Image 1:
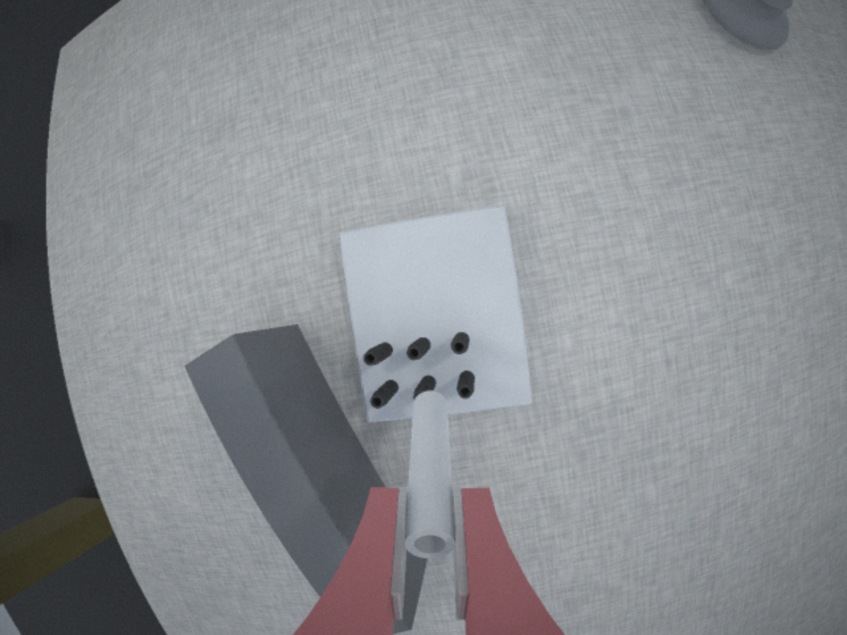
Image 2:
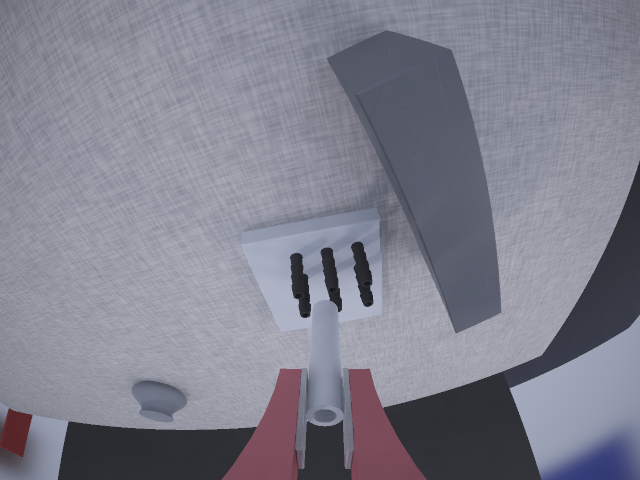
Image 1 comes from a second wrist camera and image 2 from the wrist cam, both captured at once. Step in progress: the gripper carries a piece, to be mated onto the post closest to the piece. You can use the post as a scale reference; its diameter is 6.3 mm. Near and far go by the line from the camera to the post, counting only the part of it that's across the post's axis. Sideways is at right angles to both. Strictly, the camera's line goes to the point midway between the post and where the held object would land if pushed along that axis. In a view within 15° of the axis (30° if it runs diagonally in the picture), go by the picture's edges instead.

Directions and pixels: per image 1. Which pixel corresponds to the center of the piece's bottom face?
[430, 404]
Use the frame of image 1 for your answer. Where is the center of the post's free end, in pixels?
[420, 397]
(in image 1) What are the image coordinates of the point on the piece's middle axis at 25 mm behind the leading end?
[430, 456]
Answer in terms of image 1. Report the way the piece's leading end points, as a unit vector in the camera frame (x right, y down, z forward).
[0.02, -0.38, 0.93]
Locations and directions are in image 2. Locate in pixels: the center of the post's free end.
[333, 289]
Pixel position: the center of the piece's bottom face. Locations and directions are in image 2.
[325, 310]
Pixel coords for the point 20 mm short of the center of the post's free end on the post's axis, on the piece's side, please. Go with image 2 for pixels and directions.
[339, 327]
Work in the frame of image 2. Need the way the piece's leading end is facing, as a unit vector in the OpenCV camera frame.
[0.02, -0.38, 0.93]
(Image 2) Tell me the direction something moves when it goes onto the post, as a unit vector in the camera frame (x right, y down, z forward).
[-0.10, -0.66, 0.75]
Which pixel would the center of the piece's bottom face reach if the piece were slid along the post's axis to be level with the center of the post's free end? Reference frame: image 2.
[322, 291]
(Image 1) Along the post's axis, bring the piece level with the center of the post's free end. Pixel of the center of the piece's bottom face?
[433, 397]
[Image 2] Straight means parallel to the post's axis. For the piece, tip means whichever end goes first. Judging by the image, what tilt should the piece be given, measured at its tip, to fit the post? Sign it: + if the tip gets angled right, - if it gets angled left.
-4°
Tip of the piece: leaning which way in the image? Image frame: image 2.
Right
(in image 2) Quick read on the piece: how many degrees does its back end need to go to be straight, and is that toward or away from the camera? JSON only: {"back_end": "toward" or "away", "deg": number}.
{"back_end": "away", "deg": 20}
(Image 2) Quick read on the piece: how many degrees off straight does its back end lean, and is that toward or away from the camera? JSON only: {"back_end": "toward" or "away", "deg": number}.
{"back_end": "toward", "deg": 20}
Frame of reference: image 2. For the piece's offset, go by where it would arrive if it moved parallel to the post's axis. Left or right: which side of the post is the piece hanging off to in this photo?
left
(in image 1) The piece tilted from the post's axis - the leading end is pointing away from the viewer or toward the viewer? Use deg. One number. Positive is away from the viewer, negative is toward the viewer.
-15
